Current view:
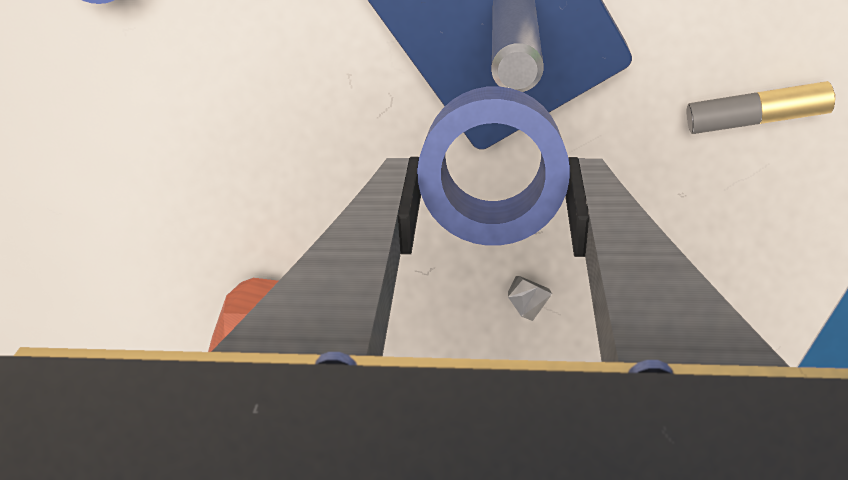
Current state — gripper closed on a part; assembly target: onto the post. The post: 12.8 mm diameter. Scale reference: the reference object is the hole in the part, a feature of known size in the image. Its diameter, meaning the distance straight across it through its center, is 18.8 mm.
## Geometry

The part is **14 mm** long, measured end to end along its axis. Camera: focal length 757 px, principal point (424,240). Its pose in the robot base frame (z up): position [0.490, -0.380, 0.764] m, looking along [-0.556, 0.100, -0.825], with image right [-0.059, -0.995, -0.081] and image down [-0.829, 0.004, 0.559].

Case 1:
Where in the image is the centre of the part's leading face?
(493,155)
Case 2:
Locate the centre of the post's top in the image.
(517,70)
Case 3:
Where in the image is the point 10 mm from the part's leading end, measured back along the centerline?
(492,168)
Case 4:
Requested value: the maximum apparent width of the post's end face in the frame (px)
40 px
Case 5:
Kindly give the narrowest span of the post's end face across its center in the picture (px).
37 px
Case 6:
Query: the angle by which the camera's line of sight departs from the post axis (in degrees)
21.5°
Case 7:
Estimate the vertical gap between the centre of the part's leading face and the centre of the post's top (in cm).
4.49 cm
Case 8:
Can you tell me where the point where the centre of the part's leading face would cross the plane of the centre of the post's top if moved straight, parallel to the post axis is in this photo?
(494,70)
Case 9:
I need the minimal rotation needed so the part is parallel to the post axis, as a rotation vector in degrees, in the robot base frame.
[0, -14, 0]
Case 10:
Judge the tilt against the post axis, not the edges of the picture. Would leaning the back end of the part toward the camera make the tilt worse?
Yes
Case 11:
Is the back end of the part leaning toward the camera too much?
Yes
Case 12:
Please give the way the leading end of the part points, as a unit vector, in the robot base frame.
[-0.24, 0.01, -0.97]
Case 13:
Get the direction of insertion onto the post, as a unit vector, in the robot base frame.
[0.00, 0.00, -1.00]
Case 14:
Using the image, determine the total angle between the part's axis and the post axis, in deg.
13.8°
